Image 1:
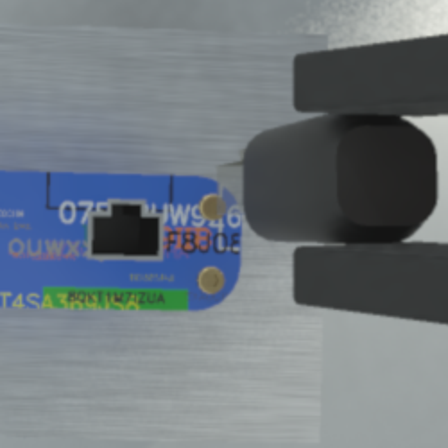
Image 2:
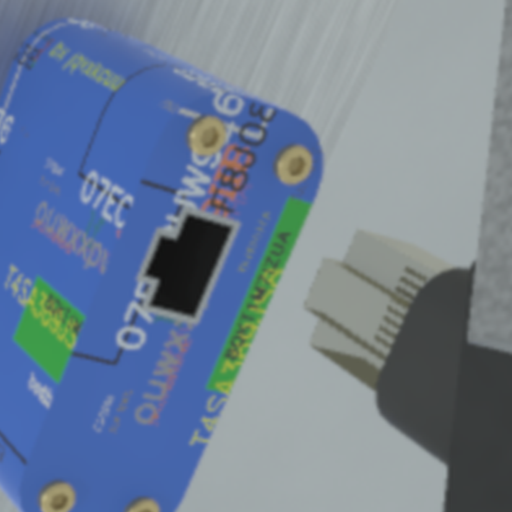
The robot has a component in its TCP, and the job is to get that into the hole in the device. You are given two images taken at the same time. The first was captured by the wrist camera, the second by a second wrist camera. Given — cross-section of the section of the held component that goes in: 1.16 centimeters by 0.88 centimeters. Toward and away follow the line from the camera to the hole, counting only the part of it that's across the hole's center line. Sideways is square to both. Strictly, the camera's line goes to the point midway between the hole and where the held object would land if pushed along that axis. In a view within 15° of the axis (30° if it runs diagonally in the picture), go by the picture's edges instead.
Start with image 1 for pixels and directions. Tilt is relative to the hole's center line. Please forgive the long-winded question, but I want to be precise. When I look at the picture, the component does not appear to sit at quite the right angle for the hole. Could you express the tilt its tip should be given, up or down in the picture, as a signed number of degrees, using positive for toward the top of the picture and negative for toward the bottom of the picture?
+2°
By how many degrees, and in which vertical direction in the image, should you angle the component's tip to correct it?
2° up
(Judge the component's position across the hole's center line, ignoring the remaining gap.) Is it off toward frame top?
Yes
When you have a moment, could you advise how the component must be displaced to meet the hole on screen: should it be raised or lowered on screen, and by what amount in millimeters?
Lowered, 8 mm
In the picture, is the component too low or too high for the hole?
It's too high in the picture.
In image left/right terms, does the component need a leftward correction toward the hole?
Yes
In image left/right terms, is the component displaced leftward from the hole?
No
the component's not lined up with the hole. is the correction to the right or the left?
to the left
